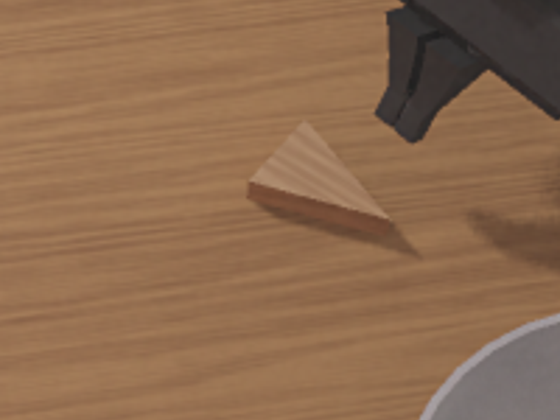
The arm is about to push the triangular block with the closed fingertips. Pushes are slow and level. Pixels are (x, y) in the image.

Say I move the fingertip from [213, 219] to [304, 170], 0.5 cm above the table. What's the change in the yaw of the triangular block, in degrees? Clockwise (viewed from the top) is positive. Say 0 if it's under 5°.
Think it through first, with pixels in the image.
In the image, it goes mostly right.
The center of mass is at [312, 181].
The push's line passes above the center of mass.
Pushing right, above the center of mass, turns it clockwise.
Answer: 39
